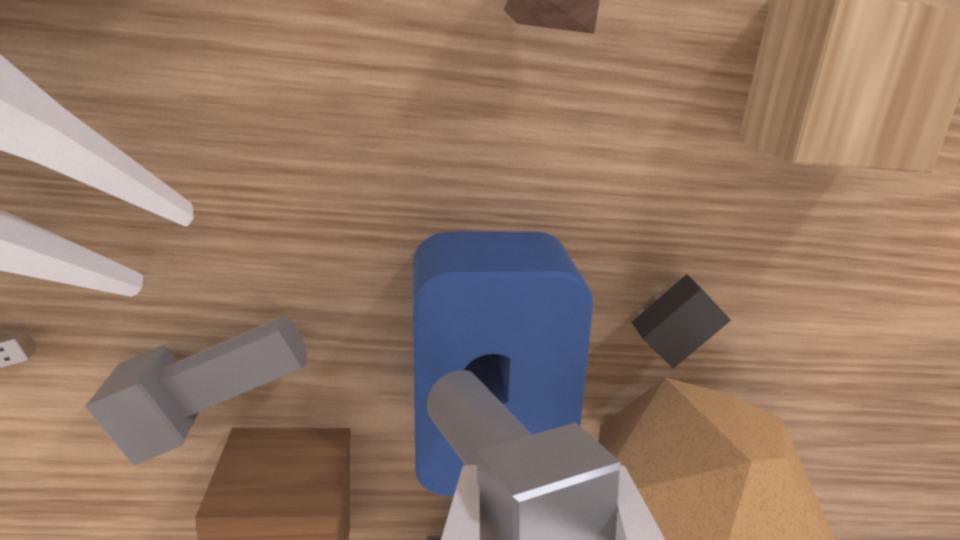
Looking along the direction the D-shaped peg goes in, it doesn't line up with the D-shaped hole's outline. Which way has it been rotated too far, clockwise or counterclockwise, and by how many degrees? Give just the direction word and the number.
counterclockwise 2
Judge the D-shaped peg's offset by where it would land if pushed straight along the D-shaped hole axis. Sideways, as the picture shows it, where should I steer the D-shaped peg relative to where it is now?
Further right
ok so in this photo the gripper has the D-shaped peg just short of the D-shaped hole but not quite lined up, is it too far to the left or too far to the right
too far to the left
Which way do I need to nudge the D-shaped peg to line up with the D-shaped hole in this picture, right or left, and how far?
Right, 11.1 mm
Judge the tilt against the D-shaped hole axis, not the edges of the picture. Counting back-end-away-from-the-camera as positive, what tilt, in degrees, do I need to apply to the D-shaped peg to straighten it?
2 degrees
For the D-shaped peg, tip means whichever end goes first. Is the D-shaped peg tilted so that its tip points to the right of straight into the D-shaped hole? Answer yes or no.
no
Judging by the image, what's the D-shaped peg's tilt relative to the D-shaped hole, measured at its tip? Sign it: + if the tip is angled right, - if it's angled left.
-19°
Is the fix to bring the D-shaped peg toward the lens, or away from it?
Away from the lens, 1.8 mm.
